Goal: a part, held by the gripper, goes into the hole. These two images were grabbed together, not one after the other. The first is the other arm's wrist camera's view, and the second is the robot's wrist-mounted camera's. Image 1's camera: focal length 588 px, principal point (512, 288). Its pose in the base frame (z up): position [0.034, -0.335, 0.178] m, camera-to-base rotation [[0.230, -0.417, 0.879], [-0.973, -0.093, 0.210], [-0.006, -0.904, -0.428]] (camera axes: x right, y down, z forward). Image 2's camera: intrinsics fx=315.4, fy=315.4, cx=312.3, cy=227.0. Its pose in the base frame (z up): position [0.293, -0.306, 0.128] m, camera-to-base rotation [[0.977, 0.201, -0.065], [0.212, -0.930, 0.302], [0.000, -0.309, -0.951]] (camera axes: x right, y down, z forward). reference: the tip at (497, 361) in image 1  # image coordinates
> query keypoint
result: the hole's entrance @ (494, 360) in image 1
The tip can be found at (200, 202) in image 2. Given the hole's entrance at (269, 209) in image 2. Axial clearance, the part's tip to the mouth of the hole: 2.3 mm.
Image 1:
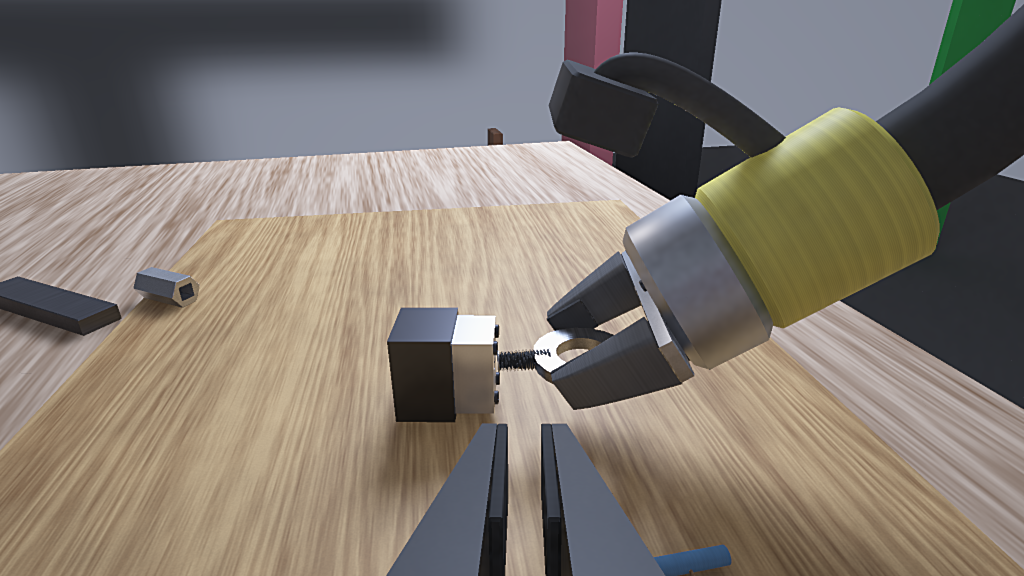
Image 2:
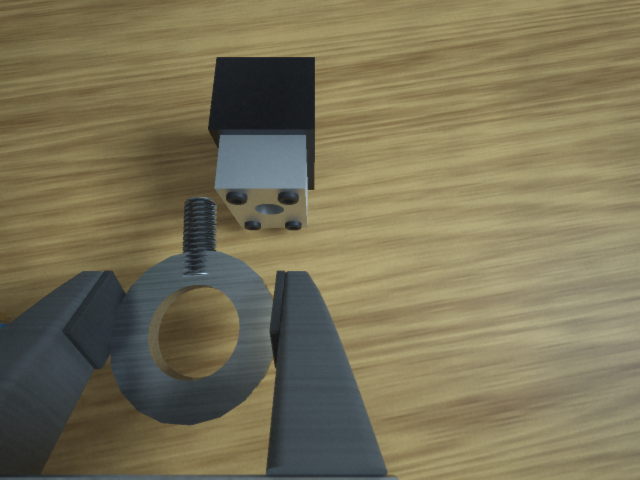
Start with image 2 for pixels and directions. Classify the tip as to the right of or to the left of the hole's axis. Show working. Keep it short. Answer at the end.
Tip at (200, 202), hole at (269, 209)
Gap along the axis ≈ 2.3 mm
Pushed straight in, it lands at (201, 195)
Its miss has a component of 68.3 px to the left
Scale that way ≈ 3.08 px/mm
Offset = 68.3 / 3.08 = 22.2 mm
Final answer: left
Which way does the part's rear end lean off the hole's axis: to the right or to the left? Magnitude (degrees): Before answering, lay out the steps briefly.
Tip at (200, 202)
50 mm back along its center line: (196, 376)
If it were straight, that would be at (180, 377)
The difference has a component of 16.7 px to the right
At about 4.0 px/mm, that's 16.7 / 4.0 = 4.2 mm
Its rear end leans asin(4.2 / 50) = 5° that way, so its tip points to the left
Final answer: right, 5°
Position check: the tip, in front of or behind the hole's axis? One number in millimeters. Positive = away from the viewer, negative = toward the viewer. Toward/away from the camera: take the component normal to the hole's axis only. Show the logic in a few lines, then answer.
Image 2: tip at (200, 202), hole at (269, 209)
Image 1: tip at (497, 361), hole at (494, 360)
Let g be the gap along the axis, d the offset away from image 2's camera, and s the offset to the right in image 2
s ≈ -22.2 mm
In image 2 it looks -1.0 mm out along the axis: 0.93 g + 0.36 d + 0.04 s = -1.0
In image 1 it looks 0.5 mm across the axis (down is positive): 0.95 d - 0.31 s = 0.5
Solving: g = 2.5 mm, d = -6.7 mm
Final answer: -6.7
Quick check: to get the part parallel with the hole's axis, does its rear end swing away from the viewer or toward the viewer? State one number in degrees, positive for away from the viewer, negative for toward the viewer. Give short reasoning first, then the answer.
Tip at (200, 202)
50 mm back along its center line: (196, 376)
If it were straight, that would be at (180, 377)
The difference has a component of 0.9 px toward the viewer
At about 0.67 px/mm, that's 0.9 / 0.67 = 1.3 mm
Its rear end leans asin(1.3 / 50) = 1° that way, so its tip points away from the viewer
Final answer: 1
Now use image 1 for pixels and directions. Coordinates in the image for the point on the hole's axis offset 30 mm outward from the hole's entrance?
(556, 360)
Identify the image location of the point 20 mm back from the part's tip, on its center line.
(541, 359)
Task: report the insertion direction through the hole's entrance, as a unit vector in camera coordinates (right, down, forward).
[-1.00, 0.00, 0.02]
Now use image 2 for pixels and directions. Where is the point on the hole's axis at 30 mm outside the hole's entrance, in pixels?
(265, 295)
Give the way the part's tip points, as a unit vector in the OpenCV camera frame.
[-0.09, -0.95, 0.31]
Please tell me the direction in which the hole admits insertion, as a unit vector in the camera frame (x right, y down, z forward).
[0.00, -0.95, 0.31]
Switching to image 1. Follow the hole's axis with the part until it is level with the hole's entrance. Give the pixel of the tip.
(492, 361)
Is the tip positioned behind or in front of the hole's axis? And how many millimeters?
in front, 23.1 mm
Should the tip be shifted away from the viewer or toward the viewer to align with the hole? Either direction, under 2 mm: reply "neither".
away
